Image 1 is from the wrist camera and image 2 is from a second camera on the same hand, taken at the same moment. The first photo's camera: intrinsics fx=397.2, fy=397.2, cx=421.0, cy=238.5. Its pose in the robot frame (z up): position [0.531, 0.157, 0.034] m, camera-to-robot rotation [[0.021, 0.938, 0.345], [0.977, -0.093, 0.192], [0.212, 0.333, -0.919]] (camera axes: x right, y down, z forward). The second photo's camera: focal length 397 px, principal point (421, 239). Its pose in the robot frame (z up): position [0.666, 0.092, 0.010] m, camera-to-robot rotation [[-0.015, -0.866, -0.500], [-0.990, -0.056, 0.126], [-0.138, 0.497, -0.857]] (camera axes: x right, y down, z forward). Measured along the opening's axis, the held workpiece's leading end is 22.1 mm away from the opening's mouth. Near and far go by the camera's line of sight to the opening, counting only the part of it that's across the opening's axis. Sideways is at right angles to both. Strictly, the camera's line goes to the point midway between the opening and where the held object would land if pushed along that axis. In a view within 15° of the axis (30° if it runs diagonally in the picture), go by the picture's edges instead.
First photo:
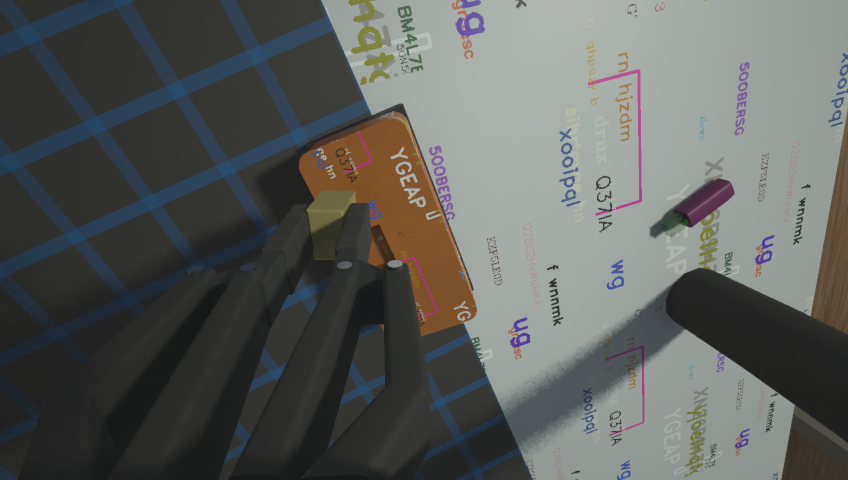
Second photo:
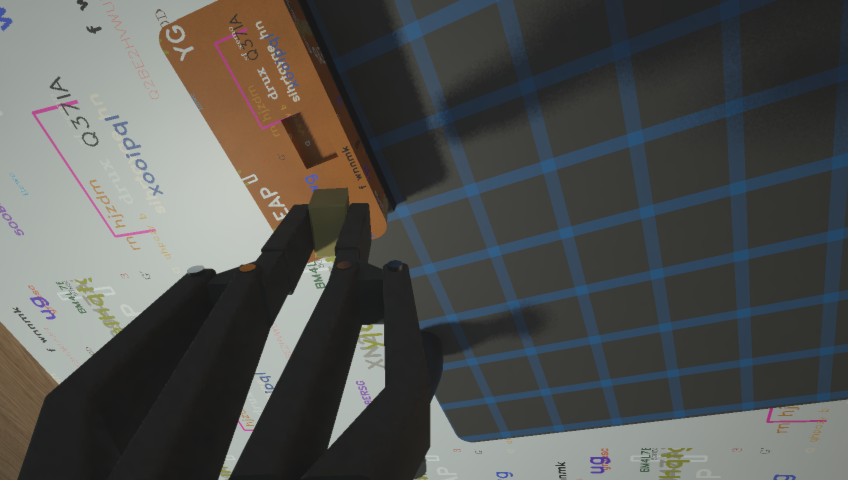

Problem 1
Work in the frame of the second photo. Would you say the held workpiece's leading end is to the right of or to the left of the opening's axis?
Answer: Right
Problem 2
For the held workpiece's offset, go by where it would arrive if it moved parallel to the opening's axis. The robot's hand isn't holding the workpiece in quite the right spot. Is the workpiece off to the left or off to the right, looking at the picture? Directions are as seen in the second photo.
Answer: It's off to the right.
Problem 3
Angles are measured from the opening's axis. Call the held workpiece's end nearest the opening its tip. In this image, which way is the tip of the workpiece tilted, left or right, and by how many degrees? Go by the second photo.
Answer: Left, 3.0 degrees
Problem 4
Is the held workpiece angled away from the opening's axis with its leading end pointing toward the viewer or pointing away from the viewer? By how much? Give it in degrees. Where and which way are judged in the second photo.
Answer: Away, 5.0 degrees
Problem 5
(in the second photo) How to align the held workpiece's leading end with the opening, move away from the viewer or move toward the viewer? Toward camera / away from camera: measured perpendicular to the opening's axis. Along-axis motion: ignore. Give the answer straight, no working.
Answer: Toward
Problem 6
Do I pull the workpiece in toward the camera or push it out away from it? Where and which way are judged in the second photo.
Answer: Pull it in toward the camera, 17 mm.
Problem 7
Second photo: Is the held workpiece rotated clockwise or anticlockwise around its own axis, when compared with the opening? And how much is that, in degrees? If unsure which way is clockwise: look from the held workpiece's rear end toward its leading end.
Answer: Clockwise, 20.5 degrees
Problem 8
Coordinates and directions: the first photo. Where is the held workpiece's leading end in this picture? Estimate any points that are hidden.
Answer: (341, 213)
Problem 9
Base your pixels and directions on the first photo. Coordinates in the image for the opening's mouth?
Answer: (374, 249)
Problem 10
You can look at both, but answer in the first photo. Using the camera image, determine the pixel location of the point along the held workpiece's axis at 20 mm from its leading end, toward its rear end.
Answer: (330, 231)
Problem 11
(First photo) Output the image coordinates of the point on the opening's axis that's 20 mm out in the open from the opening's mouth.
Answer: (370, 266)
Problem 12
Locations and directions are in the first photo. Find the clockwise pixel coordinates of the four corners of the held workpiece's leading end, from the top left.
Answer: (325, 191), (353, 191), (357, 234), (330, 234)
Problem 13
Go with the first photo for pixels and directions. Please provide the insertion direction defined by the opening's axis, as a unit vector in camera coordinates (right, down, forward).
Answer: [-0.03, -0.41, 0.91]
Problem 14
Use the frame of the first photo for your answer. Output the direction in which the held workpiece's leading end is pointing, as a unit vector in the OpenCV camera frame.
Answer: [0.06, -0.44, 0.89]
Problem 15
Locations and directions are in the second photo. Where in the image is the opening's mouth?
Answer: (310, 138)
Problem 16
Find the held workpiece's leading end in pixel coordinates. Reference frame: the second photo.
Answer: (333, 211)
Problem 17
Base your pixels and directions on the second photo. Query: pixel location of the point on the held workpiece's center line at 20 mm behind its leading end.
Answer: (331, 227)
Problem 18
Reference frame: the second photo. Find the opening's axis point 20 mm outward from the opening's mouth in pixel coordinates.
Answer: (300, 148)
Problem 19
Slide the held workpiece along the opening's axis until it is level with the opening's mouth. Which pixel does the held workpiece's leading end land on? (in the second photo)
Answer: (340, 195)
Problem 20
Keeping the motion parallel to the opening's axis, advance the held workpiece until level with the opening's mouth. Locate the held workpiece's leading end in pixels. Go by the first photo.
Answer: (348, 198)
